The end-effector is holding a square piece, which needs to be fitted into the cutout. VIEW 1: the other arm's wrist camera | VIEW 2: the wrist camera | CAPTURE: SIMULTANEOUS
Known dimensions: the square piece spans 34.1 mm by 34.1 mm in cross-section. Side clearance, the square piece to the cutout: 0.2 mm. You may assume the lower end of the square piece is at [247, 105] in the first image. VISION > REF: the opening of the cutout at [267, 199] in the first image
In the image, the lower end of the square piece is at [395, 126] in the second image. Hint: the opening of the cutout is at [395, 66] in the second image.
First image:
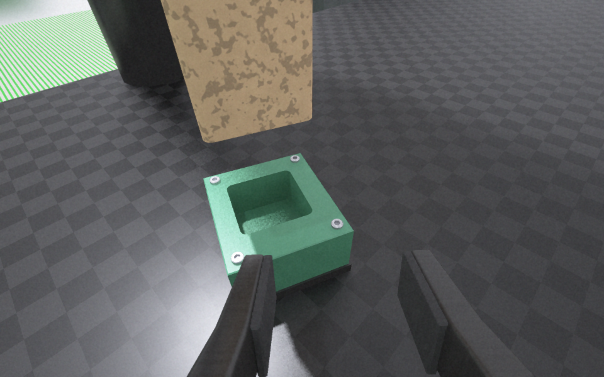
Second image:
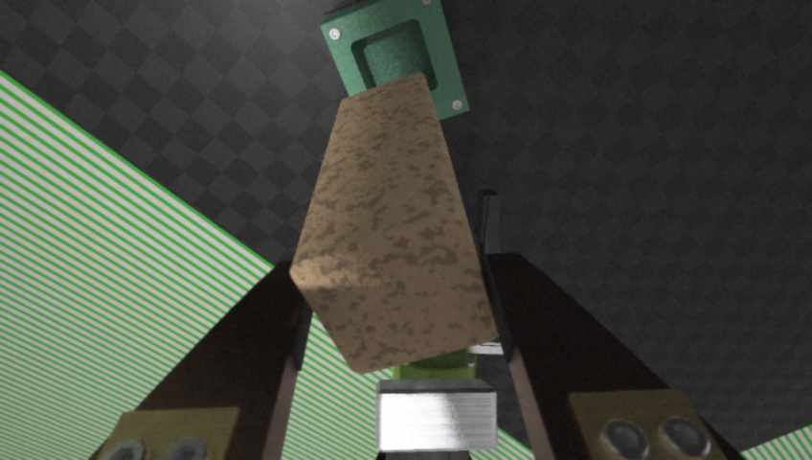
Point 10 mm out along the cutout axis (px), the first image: [265, 183]
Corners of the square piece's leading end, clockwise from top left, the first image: [189, 94], [279, 78], [315, 118], [204, 144]
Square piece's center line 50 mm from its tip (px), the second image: [397, 186]
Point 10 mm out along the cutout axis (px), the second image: [395, 71]
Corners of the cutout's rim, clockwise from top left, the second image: [348, 43], [417, 16], [439, 88], [375, 111]
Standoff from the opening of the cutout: 0.0548 m
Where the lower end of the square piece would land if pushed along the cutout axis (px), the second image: [394, 87]
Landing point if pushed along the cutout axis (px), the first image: [265, 214]
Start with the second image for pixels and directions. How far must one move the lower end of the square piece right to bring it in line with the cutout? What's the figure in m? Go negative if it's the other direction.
0.0008
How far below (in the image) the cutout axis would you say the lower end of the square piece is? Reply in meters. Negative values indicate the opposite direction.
0.0101
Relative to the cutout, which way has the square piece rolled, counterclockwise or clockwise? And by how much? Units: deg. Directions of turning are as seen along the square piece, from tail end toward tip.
0°
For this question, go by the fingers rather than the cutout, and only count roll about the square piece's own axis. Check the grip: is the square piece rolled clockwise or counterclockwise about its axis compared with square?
Counterclockwise
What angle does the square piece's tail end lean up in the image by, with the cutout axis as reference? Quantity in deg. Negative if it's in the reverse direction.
0
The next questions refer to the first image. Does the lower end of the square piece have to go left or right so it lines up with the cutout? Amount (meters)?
Right, 0.0022 m
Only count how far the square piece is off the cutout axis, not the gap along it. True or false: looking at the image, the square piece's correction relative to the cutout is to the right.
True
